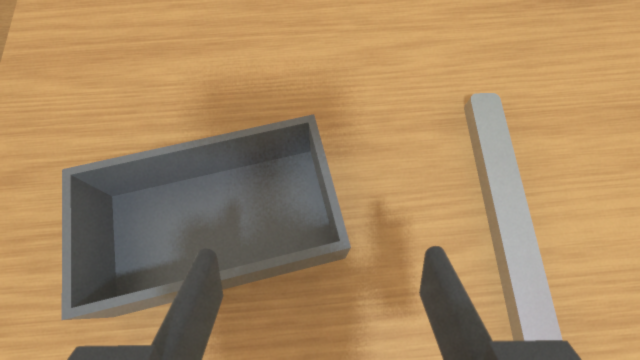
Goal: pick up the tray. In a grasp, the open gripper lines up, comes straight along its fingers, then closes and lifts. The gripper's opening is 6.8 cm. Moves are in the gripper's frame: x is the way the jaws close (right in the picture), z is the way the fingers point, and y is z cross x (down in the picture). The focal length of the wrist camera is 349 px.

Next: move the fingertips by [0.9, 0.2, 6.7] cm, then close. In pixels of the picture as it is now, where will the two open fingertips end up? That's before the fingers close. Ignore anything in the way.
[271, 190] and [403, 189]

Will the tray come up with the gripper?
Yes

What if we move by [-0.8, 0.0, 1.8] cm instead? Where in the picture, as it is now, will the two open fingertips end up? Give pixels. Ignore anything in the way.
[213, 242] and [388, 240]

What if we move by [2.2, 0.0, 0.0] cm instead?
[285, 272] and [484, 270]

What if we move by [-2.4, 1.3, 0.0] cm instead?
[158, 303] and [348, 301]

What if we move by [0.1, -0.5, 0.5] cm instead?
[227, 251] and [422, 248]

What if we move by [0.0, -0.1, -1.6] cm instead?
[207, 306] and [435, 303]

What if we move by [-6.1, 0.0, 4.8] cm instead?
[116, 206] and [262, 204]
